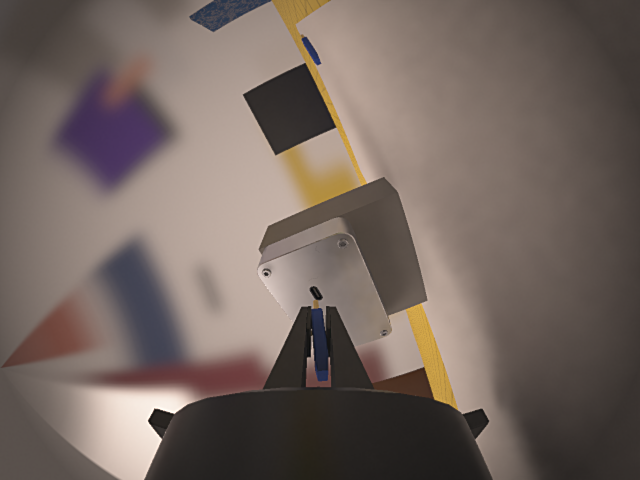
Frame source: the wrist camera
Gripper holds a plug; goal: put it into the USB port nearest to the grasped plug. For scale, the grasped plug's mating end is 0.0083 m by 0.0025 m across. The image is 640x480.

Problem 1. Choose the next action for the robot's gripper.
Swing the plug's back end 4° left, pivoting on its tip. Turn it 25° counterclockwise, as seen from its back end. Then guide it straight in.
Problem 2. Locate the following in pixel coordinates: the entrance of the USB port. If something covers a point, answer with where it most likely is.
[316, 293]
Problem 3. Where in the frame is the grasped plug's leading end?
[315, 305]
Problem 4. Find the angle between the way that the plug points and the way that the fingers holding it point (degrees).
11°
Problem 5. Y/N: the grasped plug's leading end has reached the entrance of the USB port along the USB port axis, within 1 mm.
no
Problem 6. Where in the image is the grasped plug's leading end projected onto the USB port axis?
[315, 306]
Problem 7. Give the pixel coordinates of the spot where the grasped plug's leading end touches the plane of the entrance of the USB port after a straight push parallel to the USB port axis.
[315, 293]
